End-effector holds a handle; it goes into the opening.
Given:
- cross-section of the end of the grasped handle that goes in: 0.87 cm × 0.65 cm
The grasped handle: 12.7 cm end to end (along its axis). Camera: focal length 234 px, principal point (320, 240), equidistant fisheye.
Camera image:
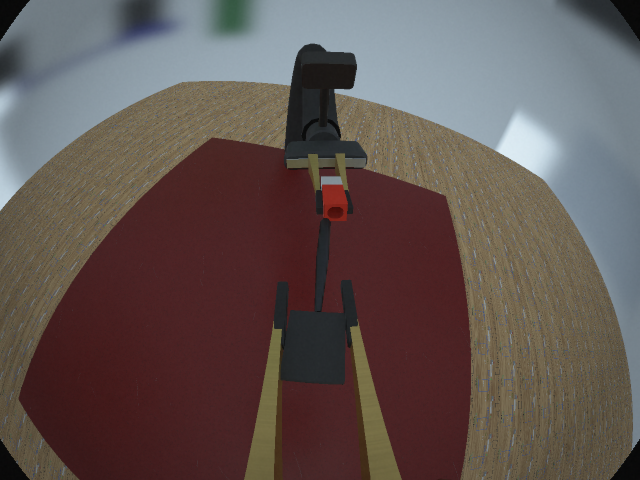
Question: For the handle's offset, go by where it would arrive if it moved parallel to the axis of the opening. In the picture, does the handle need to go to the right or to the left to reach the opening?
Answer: It needs to go to the right.

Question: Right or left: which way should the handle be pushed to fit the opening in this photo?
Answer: It should be pushed to the right.

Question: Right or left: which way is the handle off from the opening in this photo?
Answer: It's off to the left.

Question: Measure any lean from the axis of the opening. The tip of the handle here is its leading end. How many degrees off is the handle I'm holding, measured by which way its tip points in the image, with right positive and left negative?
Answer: 6°

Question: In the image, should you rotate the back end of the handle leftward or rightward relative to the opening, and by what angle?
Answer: Rightward, 6°

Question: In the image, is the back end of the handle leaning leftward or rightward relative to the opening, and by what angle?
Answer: Leftward, 6°
